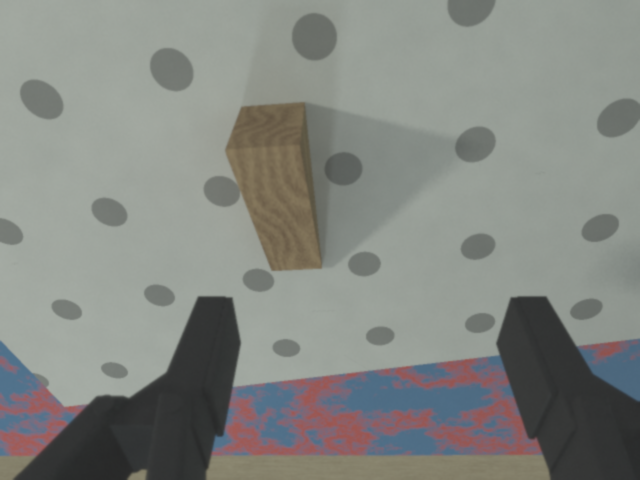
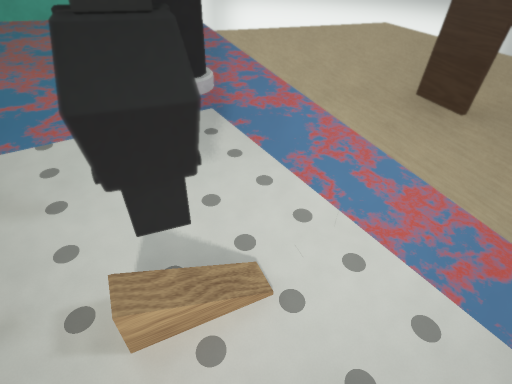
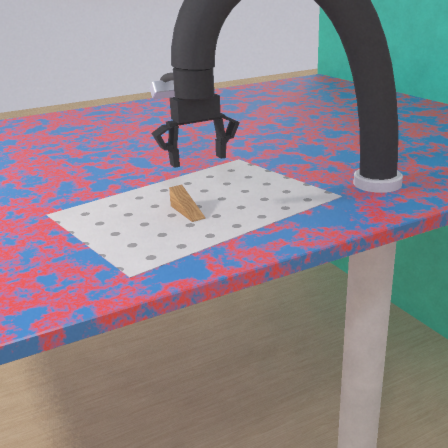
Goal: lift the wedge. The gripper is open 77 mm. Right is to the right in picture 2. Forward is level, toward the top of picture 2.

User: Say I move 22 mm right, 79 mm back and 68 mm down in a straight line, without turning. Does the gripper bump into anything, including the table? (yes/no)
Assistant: yes
